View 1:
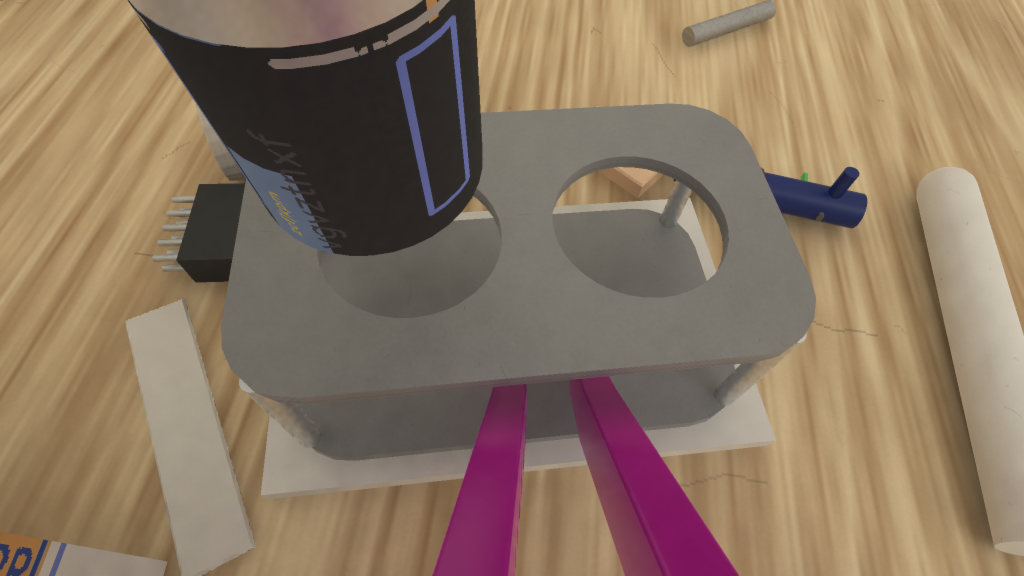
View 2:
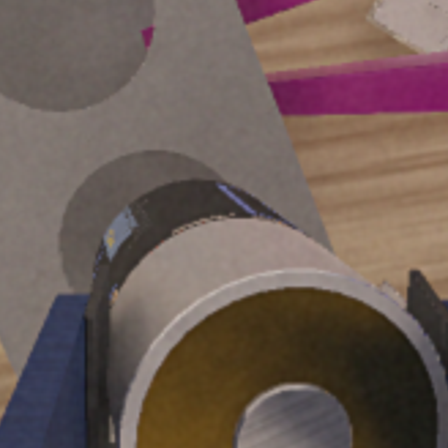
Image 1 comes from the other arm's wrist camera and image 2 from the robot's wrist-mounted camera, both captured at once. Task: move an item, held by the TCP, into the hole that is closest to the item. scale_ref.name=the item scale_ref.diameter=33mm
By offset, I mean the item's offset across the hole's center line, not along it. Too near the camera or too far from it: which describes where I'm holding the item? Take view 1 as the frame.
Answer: Too near the camera.
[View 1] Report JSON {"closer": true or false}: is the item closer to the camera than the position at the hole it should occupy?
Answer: {"closer": true}
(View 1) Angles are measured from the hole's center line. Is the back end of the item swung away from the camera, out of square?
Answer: No
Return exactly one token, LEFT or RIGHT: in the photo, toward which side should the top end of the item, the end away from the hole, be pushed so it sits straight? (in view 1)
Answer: RIGHT
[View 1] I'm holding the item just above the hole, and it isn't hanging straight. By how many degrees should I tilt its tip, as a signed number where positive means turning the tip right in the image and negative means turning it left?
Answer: -3°
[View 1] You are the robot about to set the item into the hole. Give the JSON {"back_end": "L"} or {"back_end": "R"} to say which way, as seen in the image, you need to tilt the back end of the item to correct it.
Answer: {"back_end": "R"}
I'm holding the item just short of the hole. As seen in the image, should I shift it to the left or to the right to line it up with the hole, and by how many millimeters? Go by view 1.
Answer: To the right, 3.4 mm
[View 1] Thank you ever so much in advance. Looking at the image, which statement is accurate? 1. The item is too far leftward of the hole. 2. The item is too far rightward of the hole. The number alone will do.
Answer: 1
